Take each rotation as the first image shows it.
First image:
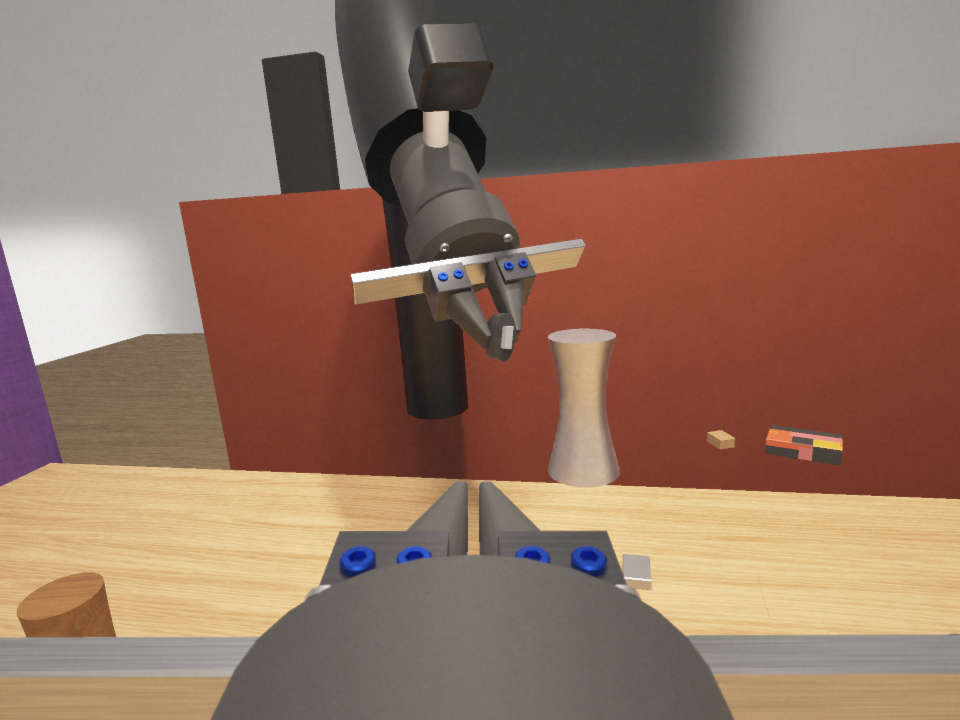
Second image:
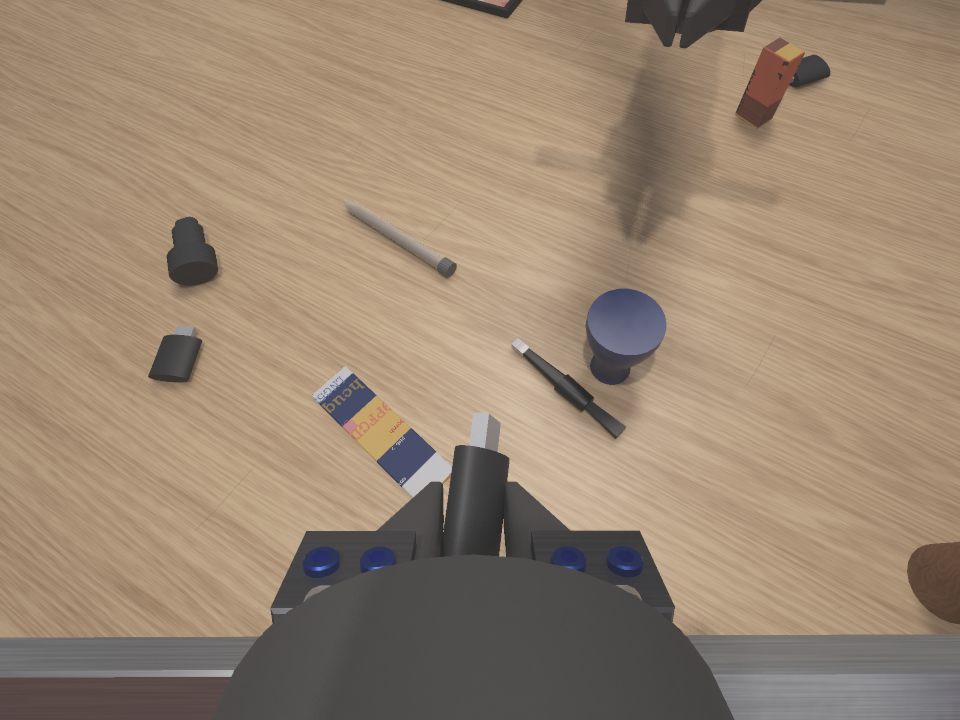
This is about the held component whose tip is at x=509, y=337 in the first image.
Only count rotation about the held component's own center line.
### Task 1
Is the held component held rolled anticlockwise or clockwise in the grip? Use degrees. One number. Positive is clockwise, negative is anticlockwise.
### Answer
16.2
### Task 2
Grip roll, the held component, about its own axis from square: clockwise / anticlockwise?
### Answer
clockwise
